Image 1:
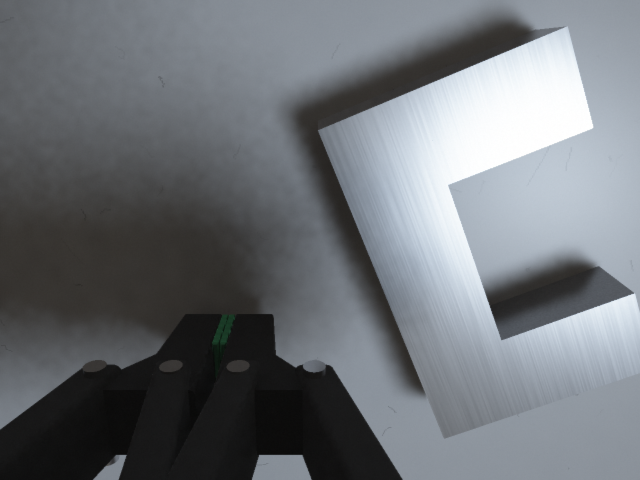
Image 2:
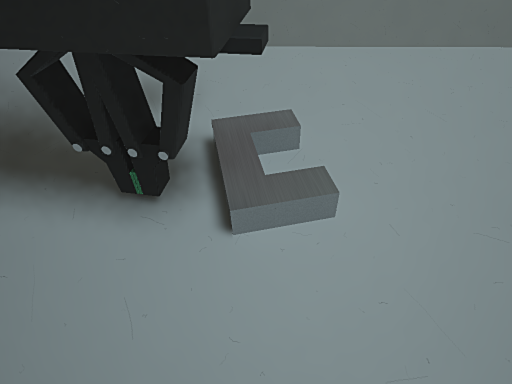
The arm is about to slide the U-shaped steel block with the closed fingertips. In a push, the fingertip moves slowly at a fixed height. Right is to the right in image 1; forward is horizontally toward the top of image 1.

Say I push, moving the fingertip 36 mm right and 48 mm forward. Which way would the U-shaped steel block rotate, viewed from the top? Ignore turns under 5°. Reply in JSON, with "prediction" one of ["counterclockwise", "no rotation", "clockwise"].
{"prediction": "clockwise"}

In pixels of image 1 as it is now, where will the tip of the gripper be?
(378, 153)

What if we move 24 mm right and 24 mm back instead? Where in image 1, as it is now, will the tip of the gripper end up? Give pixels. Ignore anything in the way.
(323, 420)
